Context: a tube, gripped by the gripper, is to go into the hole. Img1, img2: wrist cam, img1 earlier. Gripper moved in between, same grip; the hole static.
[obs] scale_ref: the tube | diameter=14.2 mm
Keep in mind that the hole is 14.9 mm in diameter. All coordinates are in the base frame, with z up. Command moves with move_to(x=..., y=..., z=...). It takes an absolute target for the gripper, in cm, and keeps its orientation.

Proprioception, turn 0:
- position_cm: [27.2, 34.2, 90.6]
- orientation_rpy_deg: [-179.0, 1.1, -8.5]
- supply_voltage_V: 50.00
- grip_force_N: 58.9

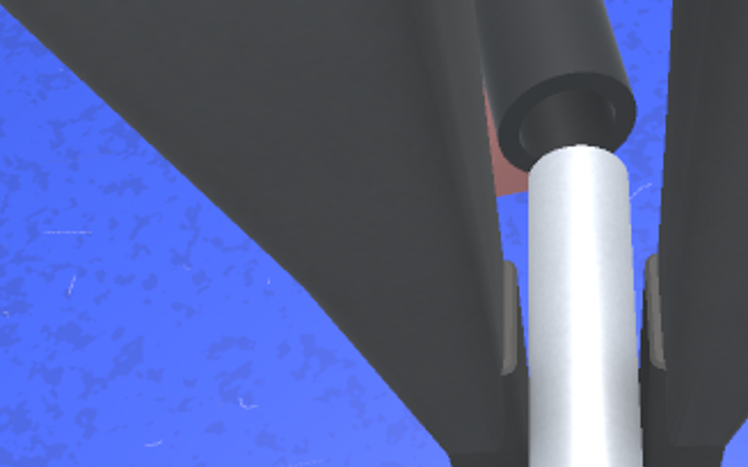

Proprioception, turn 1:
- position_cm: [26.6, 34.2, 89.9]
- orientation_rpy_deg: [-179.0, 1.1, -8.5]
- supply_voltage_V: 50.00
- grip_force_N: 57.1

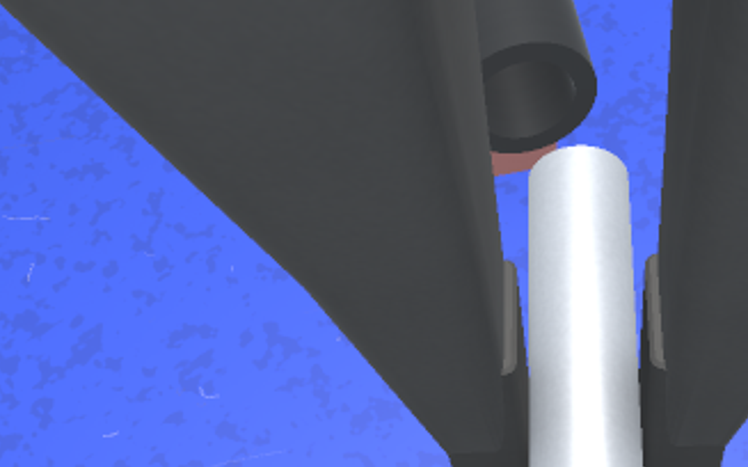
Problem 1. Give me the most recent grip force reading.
57.1 N

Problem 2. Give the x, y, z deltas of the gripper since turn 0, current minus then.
[-0.6, 0.0, -0.7]
